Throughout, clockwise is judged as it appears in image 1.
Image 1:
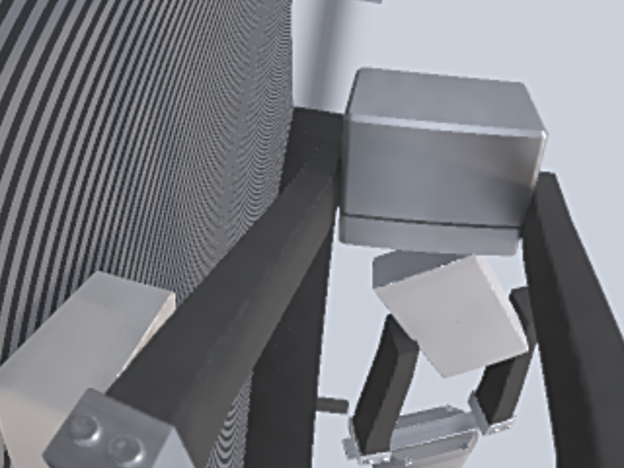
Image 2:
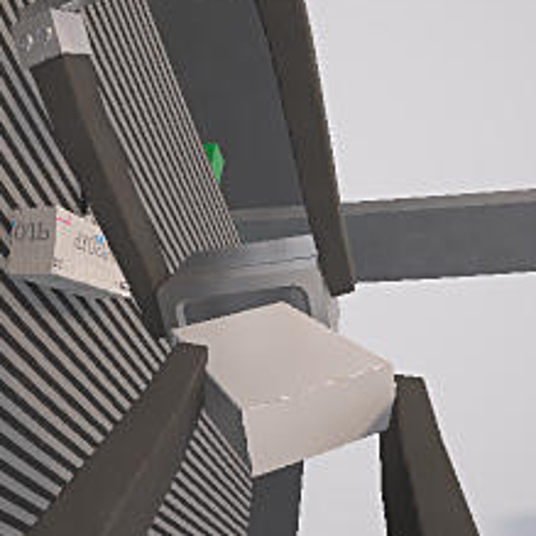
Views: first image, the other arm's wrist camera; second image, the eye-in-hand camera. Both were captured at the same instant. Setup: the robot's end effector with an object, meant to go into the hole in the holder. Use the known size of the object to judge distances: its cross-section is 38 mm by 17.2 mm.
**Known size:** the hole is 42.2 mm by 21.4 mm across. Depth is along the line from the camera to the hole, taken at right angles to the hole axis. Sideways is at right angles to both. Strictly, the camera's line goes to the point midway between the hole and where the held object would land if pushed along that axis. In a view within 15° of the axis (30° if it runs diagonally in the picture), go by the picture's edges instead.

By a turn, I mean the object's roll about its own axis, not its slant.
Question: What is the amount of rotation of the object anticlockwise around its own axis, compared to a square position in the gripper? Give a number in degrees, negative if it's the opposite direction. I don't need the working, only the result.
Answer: -17.4

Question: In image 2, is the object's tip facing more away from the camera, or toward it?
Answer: Away
